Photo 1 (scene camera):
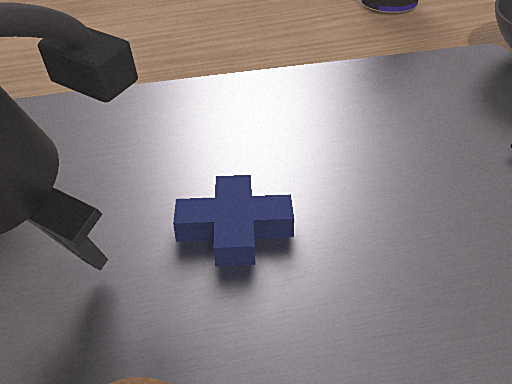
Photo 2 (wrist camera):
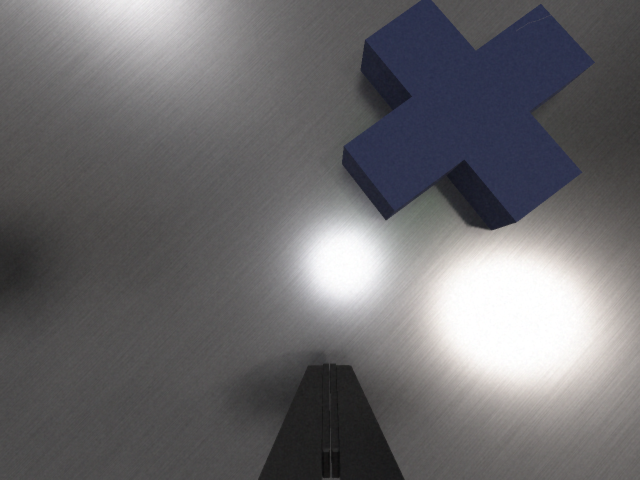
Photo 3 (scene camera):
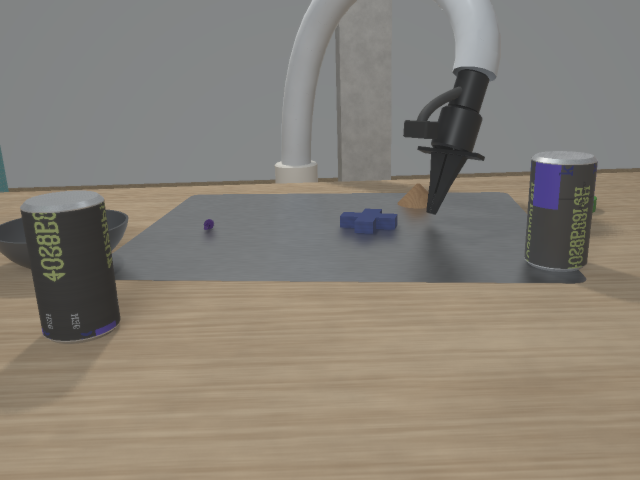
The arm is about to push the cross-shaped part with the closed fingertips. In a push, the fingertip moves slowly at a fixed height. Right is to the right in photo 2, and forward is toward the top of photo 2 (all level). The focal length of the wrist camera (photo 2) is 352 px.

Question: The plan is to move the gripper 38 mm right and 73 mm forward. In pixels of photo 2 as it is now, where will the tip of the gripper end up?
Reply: (448, 134)

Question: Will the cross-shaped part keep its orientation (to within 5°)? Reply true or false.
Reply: false

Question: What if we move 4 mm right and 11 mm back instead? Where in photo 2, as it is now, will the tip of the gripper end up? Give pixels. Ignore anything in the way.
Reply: (344, 414)

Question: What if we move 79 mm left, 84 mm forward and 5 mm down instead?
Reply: (96, 112)

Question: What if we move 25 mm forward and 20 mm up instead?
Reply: (329, 289)
